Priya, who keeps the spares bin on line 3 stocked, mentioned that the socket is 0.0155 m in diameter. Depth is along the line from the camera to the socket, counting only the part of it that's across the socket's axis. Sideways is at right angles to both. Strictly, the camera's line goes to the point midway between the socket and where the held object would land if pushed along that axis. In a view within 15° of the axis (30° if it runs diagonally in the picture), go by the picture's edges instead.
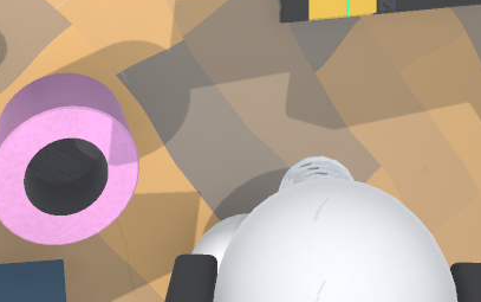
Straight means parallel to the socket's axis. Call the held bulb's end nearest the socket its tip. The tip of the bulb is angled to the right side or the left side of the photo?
It is angled to the right side.
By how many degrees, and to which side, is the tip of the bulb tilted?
18° to the right
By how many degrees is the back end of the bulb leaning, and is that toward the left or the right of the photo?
18°, toward the left.
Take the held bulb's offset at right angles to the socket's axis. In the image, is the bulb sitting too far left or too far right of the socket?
Right
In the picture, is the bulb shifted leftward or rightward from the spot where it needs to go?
It's shifted rightward.
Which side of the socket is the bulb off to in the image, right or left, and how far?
Right, 38.1 mm
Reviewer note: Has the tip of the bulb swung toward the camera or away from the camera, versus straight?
The tip has swung 12° away from the camera.
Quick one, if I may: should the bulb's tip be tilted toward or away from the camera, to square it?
Toward
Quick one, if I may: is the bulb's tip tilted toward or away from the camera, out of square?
Away
